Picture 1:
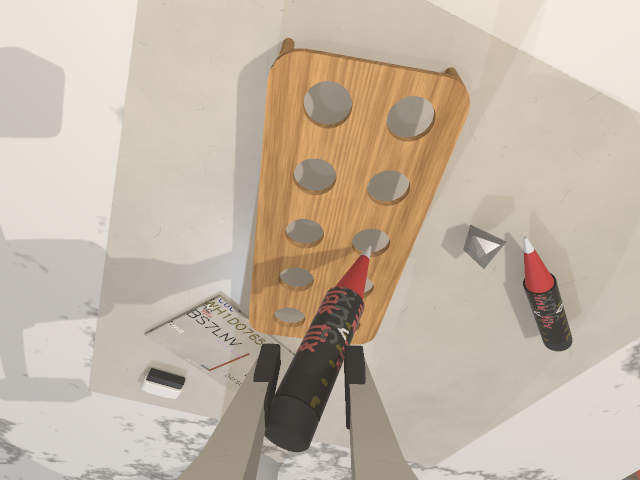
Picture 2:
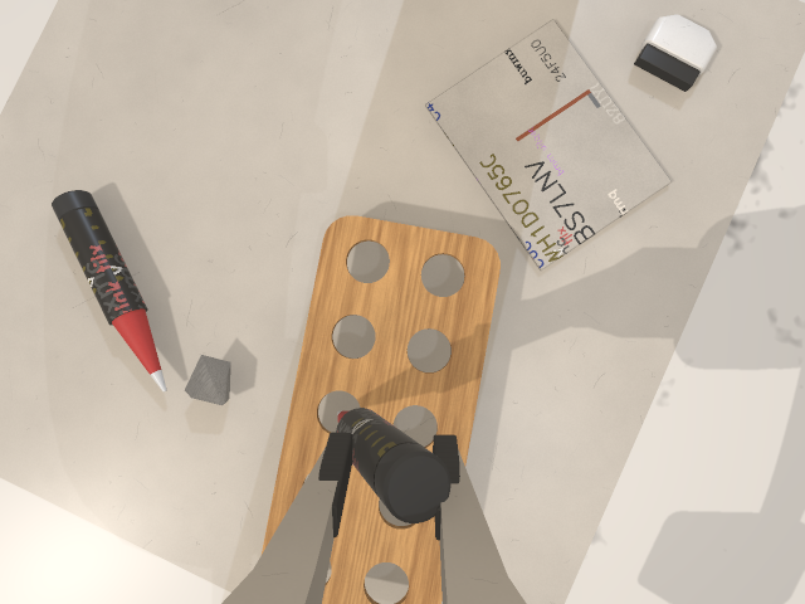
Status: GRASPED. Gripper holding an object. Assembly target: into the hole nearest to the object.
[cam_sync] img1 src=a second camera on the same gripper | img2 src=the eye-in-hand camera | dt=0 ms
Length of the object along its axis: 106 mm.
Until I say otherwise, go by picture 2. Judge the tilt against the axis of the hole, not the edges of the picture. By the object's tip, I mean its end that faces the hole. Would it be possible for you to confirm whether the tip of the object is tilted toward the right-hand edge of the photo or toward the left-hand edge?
It is tilted toward the left-hand edge.

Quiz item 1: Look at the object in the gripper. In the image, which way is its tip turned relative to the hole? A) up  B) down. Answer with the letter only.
A
